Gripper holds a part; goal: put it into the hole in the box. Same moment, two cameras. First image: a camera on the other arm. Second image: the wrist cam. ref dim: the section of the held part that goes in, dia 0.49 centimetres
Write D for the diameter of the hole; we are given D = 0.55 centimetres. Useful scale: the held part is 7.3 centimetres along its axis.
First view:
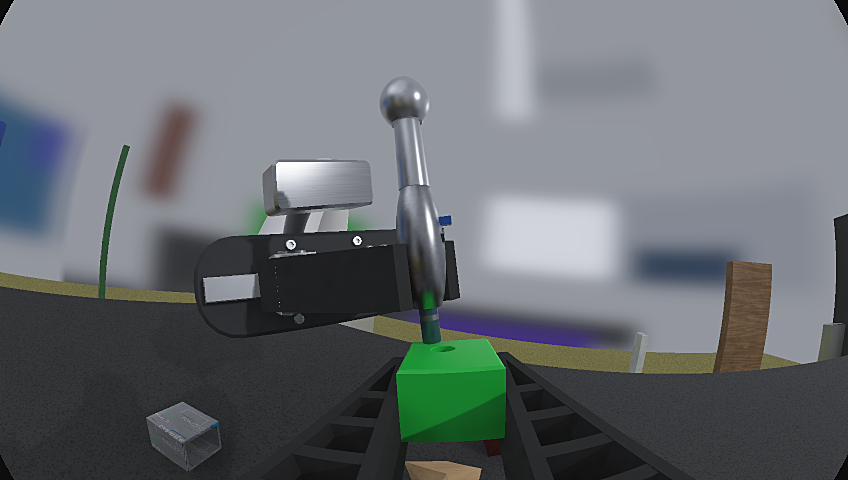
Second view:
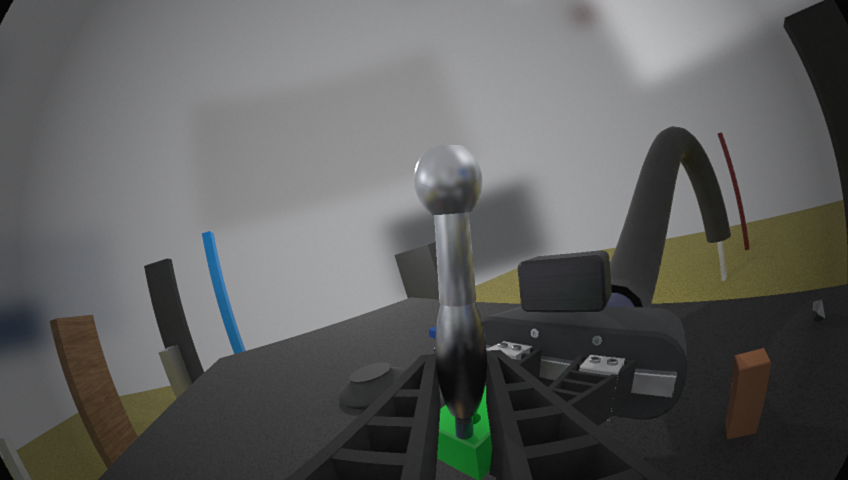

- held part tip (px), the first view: (432, 341)
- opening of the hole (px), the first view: (442, 348)
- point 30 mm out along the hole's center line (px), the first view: (436, 223)
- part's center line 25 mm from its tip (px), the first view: (420, 246)
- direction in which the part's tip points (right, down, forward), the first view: [0.12, 0.99, -0.07]
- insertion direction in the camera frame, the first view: [0.05, 0.99, -0.12]
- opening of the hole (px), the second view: (471, 418)
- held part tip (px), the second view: (464, 434)
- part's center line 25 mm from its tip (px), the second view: (461, 359)
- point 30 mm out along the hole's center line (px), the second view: (458, 329)
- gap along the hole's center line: 0.3 mm
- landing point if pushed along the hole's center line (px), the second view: (464, 434)
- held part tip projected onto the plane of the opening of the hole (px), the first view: (432, 342)
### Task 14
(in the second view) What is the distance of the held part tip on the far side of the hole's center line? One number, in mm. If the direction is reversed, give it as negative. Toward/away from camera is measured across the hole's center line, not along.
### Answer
-6.8
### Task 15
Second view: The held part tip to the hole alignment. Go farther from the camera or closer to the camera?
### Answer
farther
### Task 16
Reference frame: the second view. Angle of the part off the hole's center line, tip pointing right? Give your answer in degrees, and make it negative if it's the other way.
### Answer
-5
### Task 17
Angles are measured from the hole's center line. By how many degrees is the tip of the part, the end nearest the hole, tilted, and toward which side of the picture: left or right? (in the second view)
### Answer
5° to the left
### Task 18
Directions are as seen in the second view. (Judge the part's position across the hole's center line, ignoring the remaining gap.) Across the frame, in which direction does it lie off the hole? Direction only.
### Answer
left
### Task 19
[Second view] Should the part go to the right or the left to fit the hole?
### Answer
It should go to the right.
